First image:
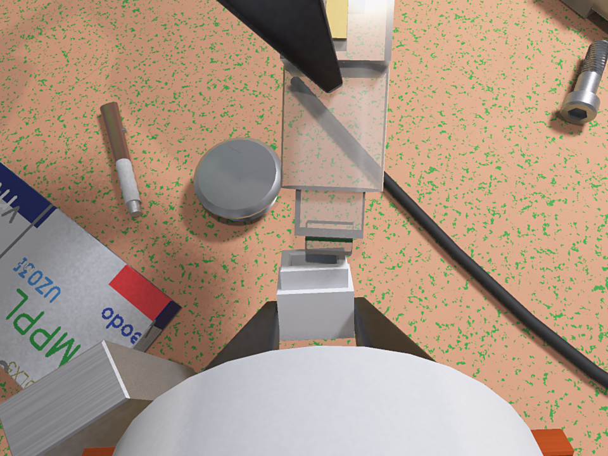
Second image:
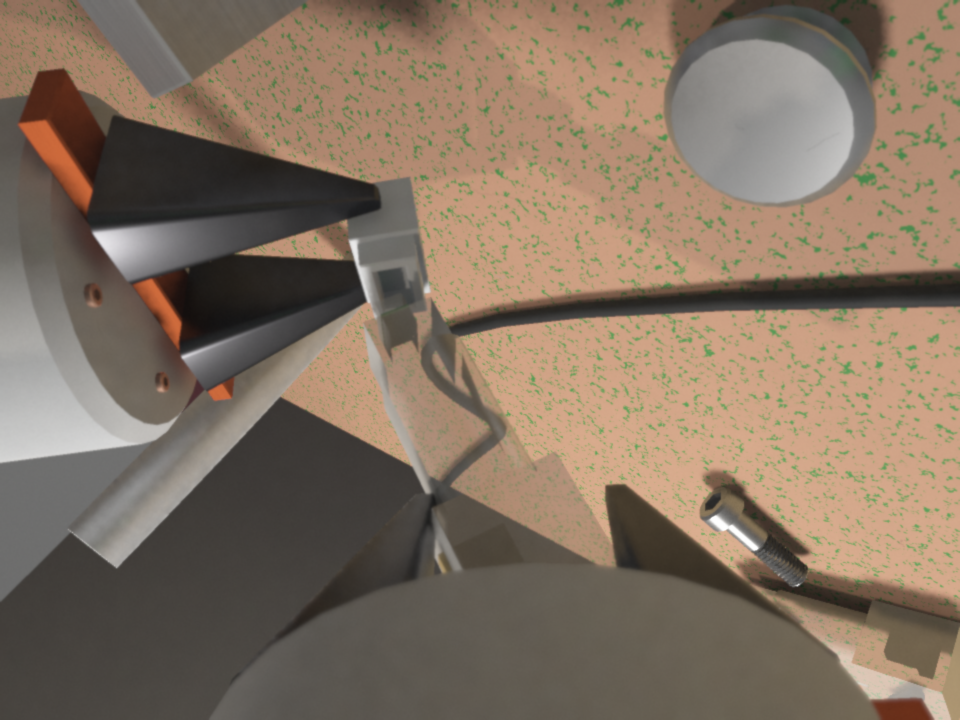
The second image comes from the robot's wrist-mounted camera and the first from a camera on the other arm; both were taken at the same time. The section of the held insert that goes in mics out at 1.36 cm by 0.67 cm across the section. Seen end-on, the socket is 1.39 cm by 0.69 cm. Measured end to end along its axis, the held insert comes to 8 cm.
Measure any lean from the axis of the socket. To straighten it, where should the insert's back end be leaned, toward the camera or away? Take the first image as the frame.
It should be leaned toward the camera.

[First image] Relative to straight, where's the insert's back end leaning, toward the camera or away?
It's leaning away from the camera.
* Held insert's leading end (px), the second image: x=389, y=314
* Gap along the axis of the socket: 3.0 mm
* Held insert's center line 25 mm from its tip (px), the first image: x=332, y=167

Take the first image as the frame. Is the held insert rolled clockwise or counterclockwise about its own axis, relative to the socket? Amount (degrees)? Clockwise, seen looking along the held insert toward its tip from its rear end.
5° clockwise

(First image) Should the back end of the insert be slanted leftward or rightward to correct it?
It should be slanted leftward.

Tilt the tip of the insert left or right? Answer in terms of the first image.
Right
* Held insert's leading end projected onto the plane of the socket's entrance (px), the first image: x=328, y=261
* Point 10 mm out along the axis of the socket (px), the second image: x=399, y=324
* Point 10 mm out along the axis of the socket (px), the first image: x=312, y=228
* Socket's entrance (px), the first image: x=313, y=258
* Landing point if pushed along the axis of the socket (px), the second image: x=388, y=304

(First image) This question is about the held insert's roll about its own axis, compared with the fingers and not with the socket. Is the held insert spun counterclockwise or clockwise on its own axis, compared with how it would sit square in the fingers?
Clockwise
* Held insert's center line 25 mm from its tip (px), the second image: x=434, y=398
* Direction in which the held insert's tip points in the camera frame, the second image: [-0.45, -0.76, 0.46]

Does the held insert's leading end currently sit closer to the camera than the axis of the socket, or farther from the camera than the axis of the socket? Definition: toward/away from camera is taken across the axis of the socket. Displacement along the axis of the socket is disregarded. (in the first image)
Closer

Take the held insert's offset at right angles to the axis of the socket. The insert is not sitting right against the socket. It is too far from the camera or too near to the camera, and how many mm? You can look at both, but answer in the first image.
Too near to the camera, by 2.3 mm.
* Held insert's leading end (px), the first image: x=328, y=252
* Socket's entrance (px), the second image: x=395, y=290
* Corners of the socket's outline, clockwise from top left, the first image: x=290, y=253, x=335, y=251, x=337, y=262, x=290, y=264

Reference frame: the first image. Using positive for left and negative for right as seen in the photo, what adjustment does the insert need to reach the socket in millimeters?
+4.6 mm

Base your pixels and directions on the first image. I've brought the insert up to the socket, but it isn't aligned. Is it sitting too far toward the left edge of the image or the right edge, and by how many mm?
The right edge, 4.6 mm
